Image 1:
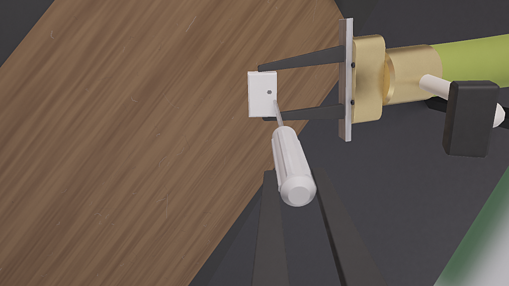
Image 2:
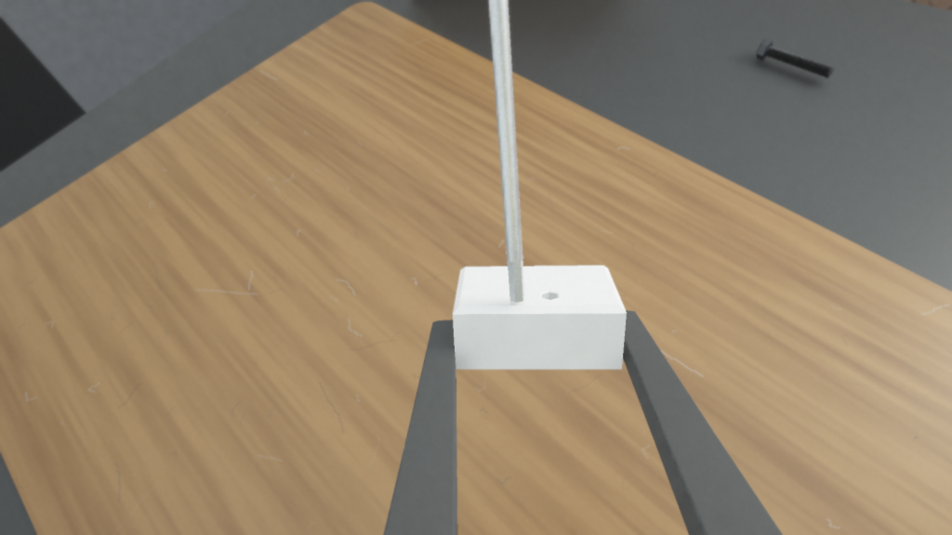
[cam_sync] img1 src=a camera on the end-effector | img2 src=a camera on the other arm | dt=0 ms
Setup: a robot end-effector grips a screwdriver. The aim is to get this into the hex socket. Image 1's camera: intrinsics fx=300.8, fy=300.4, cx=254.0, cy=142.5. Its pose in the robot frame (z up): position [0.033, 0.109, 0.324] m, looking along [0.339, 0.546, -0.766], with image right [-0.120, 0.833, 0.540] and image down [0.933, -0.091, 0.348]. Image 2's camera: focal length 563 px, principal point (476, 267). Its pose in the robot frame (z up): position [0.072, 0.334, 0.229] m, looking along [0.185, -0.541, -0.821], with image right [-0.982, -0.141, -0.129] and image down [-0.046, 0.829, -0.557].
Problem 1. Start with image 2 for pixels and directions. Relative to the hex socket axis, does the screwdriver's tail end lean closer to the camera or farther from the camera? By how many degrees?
0°

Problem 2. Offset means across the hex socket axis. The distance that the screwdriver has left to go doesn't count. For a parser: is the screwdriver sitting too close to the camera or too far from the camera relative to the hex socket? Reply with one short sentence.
It is too close to the camera.

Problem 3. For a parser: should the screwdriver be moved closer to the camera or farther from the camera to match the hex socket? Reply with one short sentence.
It should be moved farther from the camera.

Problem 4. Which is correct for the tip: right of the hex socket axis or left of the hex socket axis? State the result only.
left

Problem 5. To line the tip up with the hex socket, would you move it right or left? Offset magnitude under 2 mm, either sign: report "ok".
right

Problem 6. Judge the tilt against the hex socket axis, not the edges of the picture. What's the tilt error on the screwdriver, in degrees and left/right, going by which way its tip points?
3° right

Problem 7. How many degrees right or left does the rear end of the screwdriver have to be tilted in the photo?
3° right.

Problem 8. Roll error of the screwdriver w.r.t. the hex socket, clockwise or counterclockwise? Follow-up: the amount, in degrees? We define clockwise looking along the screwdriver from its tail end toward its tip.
Can't tell exactly from this view: probably between 30° clockwise and 0°. A closer look or another angle would help.
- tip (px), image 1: (274, 101)
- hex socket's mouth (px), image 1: (269, 92)
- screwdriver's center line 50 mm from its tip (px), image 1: (279, 119)
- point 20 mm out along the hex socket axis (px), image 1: (270, 97)
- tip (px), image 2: (517, 299)
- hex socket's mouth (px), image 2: (549, 295)
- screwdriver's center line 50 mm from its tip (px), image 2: (502, 64)
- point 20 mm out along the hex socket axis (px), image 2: (551, 212)
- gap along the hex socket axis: 1 mm
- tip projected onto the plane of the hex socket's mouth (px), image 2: (517, 304)
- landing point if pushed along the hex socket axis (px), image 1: (274, 100)

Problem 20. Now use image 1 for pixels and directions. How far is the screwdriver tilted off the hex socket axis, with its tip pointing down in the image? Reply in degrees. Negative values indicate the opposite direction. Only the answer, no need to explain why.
-3

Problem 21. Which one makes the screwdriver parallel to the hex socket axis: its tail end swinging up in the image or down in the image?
up
